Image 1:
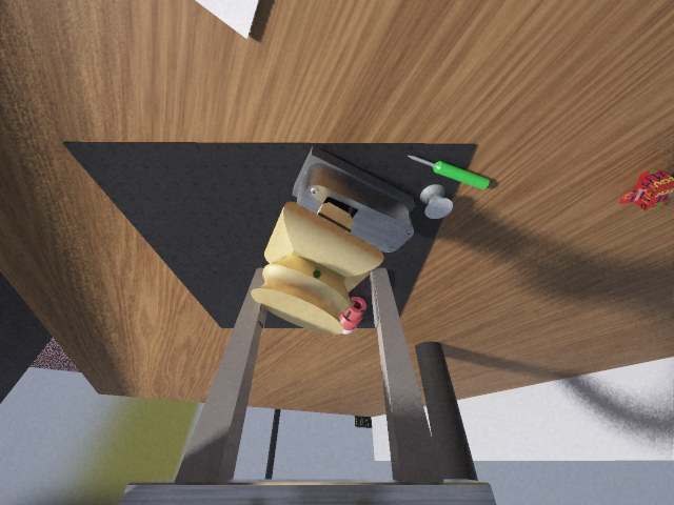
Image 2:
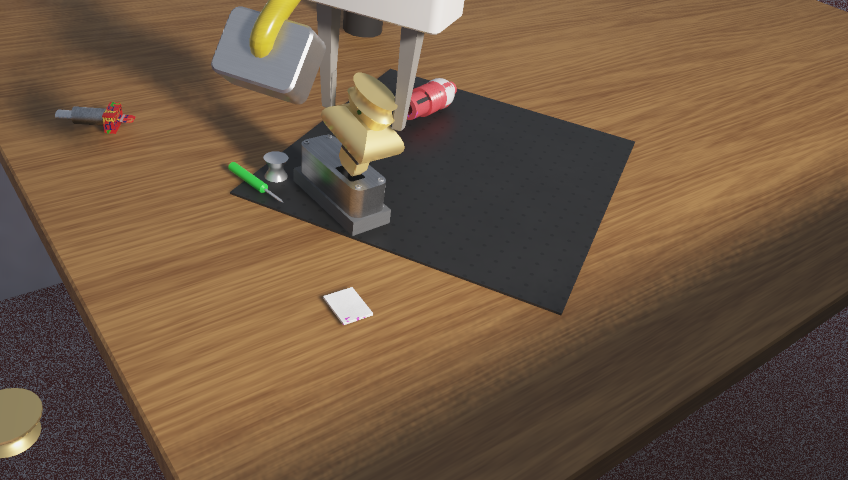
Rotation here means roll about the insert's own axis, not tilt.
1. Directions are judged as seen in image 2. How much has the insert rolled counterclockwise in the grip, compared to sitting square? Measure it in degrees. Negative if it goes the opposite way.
-27
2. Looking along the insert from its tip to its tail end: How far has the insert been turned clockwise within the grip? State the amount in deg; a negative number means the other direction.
-27
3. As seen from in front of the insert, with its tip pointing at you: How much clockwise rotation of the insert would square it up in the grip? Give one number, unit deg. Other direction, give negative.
27
